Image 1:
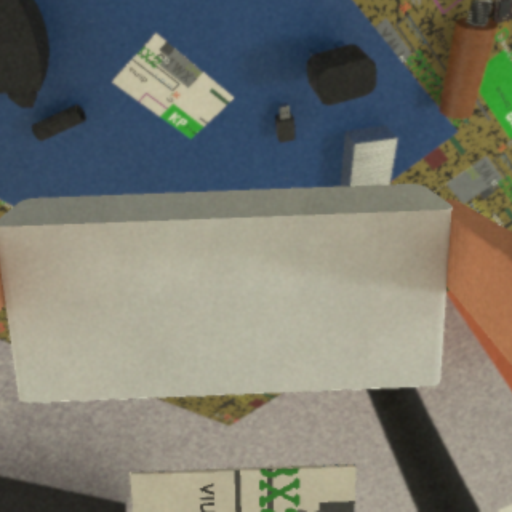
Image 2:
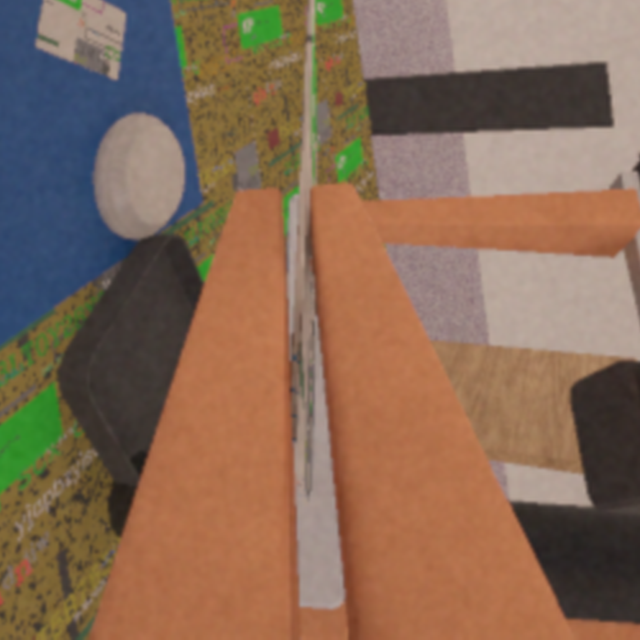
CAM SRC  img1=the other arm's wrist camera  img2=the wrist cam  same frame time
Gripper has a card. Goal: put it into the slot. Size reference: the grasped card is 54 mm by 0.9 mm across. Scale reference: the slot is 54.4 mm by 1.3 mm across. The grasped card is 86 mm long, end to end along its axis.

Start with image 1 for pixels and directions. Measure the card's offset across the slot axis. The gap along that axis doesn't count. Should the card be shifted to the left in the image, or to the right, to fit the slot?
It should be shifted to the left.
